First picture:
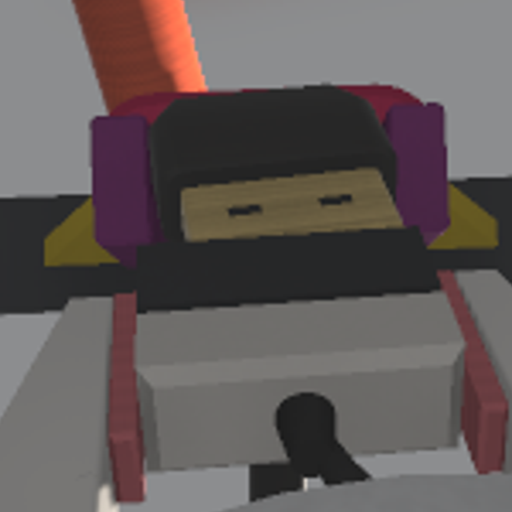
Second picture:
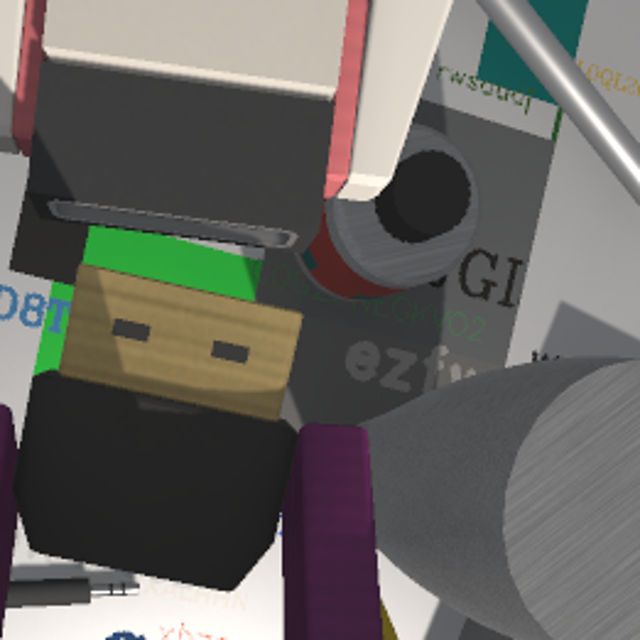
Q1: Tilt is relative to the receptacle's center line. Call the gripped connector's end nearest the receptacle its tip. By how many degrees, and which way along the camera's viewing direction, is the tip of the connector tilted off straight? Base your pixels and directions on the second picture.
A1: 7.6° toward the camera
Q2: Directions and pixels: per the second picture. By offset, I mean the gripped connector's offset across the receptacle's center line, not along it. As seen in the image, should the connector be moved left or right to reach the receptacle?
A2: Left
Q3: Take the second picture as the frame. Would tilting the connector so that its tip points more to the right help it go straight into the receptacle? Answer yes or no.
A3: no
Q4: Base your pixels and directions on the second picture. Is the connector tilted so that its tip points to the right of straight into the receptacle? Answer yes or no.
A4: yes
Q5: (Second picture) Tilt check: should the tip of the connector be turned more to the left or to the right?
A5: left
